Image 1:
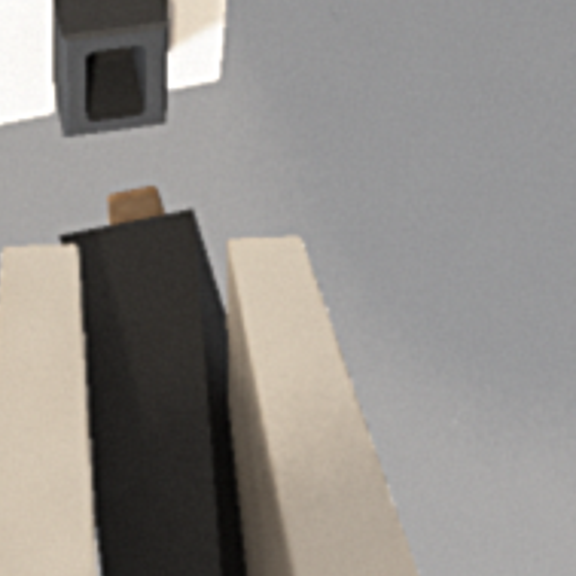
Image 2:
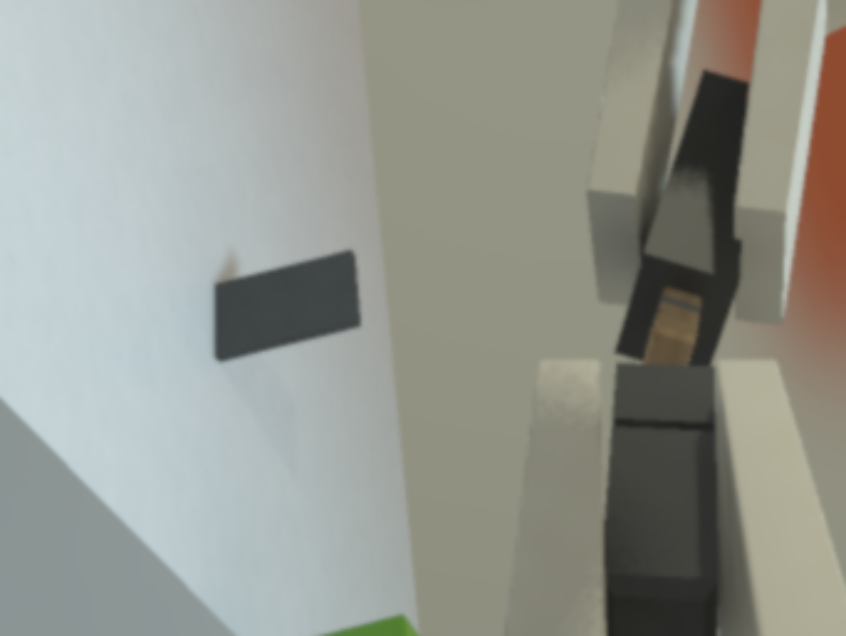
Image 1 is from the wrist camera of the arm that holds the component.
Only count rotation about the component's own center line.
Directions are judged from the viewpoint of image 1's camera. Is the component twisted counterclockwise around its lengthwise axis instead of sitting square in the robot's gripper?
yes
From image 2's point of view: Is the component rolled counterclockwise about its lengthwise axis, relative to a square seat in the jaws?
no
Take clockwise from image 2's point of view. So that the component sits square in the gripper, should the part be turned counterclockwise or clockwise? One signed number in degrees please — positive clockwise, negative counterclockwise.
-13
